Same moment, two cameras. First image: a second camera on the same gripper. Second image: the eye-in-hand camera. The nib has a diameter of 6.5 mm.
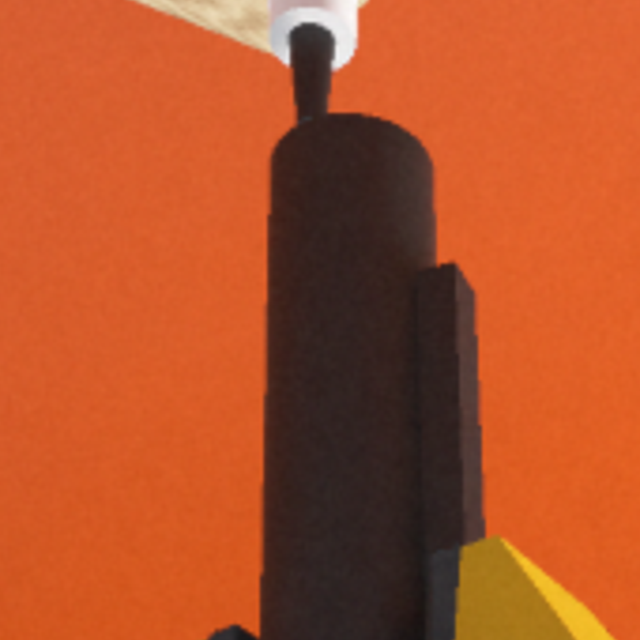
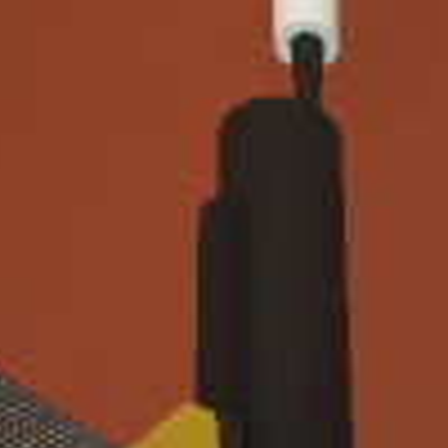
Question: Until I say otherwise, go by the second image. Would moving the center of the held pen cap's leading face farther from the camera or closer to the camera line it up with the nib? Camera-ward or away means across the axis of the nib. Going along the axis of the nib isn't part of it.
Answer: farther
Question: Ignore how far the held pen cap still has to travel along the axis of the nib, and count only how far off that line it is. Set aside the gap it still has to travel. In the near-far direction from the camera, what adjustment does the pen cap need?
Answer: Move it farther from the camera.
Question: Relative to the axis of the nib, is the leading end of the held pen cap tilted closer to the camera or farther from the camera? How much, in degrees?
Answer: 0°
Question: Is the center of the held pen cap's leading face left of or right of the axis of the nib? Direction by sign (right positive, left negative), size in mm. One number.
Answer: -2
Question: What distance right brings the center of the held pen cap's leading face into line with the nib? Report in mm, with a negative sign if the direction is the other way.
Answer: 2
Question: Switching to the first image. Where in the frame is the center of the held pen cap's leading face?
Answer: (352, 168)
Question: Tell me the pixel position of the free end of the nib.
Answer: (311, 127)
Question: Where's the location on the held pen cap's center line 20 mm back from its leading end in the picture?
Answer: (353, 420)
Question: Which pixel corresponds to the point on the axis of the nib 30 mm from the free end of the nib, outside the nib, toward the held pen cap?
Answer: (308, 505)
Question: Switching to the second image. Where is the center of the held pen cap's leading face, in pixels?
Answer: (280, 137)
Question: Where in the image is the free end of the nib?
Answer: (308, 110)
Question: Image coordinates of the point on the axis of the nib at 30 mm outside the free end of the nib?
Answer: (315, 393)
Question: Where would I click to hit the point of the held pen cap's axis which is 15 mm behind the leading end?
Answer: (282, 277)
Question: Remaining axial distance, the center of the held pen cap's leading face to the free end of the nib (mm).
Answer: 5 mm
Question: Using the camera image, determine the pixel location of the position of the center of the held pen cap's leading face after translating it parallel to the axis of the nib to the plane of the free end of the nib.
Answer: (279, 93)
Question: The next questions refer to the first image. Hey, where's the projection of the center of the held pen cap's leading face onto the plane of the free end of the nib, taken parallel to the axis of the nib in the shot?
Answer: (352, 110)
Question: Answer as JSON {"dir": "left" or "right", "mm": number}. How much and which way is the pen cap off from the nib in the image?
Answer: {"dir": "right", "mm": 3}
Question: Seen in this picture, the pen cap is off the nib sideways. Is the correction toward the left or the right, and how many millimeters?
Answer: Toward the left, 3 mm
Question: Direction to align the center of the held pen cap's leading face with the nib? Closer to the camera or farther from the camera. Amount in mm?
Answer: 2 mm farther
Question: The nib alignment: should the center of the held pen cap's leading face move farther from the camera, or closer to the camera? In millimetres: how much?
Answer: 2 mm farther
